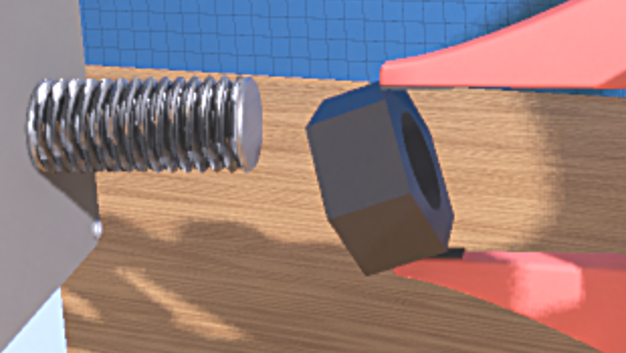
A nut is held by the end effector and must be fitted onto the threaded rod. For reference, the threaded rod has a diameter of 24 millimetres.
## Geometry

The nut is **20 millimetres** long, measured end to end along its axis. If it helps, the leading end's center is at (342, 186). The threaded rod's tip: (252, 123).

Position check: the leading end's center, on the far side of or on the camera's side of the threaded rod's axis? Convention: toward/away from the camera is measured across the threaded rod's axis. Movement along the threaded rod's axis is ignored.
Far side
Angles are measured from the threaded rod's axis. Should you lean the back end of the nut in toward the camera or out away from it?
away
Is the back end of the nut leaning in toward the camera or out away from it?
toward
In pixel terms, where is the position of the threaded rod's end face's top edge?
(252, 78)
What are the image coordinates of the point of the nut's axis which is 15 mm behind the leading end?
(400, 167)
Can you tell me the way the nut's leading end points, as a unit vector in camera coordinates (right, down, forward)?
[-0.91, 0.35, 0.24]
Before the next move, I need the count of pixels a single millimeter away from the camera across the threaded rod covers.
1.0
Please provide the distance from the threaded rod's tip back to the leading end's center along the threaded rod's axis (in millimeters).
21.6
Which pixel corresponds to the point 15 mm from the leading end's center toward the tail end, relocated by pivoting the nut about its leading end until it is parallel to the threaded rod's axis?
(404, 186)
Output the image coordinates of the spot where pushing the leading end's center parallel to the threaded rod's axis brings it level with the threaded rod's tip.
(255, 186)
